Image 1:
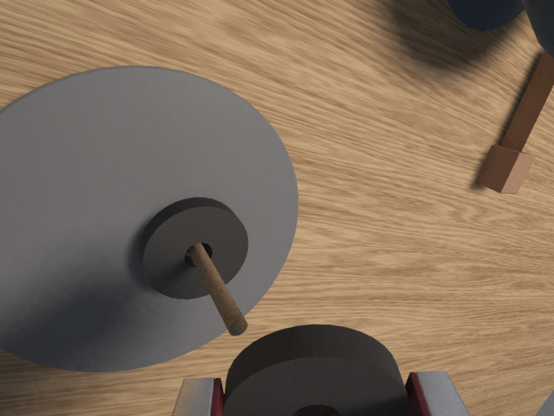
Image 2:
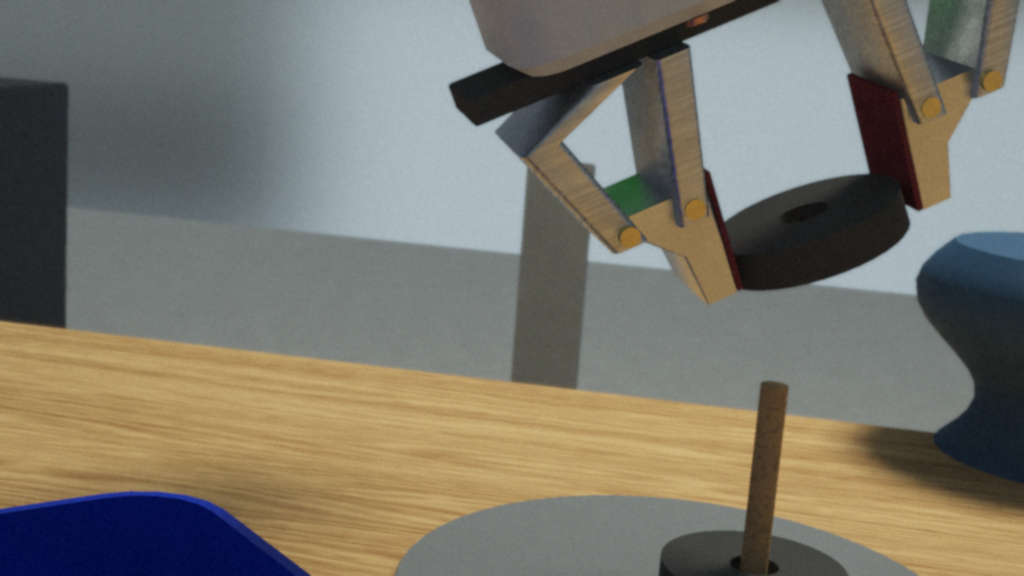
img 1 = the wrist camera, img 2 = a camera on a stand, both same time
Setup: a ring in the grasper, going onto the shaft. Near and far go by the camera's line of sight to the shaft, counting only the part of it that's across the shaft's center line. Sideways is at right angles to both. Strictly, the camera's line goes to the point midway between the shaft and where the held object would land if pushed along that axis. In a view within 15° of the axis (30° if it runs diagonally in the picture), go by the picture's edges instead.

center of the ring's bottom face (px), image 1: (312, 385)
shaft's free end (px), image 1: (238, 328)
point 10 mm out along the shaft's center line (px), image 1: (251, 351)
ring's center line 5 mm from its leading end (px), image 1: (314, 403)
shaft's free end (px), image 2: (774, 384)
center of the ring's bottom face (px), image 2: (814, 248)
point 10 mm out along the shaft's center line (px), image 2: (779, 341)
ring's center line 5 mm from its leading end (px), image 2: (808, 228)
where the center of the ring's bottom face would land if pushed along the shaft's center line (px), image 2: (799, 379)
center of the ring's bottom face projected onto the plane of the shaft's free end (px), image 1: (261, 307)
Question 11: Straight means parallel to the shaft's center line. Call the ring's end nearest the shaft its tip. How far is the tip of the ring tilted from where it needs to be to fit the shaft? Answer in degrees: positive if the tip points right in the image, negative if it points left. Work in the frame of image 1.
+24°
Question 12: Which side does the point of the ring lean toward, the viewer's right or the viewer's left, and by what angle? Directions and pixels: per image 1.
The viewer's right, 24°
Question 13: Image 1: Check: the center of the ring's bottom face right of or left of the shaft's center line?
right
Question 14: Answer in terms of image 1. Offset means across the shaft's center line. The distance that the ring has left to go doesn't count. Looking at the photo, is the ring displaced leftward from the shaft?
No
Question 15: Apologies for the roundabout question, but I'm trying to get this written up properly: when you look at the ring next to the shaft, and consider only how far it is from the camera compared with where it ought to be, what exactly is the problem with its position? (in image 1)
It's too close to the camera
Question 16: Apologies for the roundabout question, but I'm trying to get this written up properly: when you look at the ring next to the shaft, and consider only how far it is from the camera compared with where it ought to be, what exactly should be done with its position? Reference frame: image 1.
Move it farther from the camera
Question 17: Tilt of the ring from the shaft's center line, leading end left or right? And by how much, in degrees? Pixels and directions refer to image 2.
right, 23°
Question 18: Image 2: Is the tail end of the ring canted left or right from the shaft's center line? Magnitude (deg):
left, 23°
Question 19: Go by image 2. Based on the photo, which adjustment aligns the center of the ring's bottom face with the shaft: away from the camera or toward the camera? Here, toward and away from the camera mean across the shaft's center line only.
toward
